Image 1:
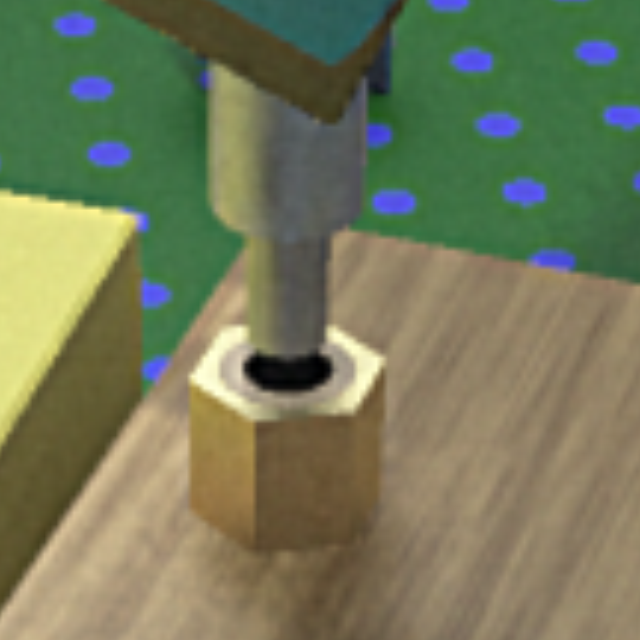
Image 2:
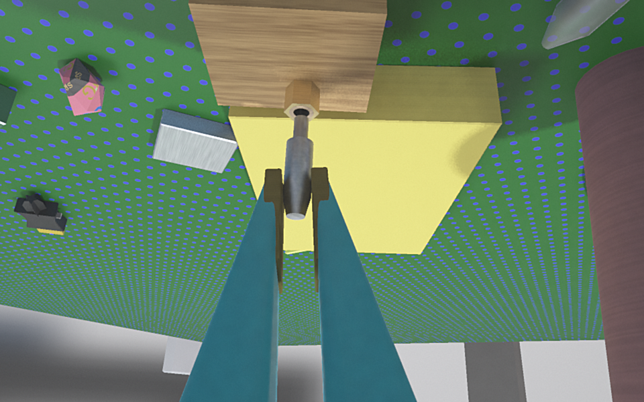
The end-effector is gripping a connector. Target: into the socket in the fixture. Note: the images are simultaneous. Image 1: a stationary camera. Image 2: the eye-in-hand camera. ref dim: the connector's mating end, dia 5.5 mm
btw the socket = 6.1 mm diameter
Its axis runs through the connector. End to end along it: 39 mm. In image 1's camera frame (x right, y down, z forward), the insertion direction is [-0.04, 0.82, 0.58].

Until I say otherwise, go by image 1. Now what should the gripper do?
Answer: It's lined up and straight, so push it straight in.
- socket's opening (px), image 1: (287, 369)
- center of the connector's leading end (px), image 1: (287, 344)
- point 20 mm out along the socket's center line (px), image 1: (290, 105)
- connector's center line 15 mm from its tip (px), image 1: (288, 147)
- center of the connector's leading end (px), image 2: (301, 117)
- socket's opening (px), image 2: (301, 112)
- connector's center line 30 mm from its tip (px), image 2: (297, 191)
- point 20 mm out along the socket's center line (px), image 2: (298, 160)
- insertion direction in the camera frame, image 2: [0.04, -0.92, 0.39]
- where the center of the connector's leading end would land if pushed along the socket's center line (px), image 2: (301, 112)
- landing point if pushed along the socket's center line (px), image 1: (287, 371)
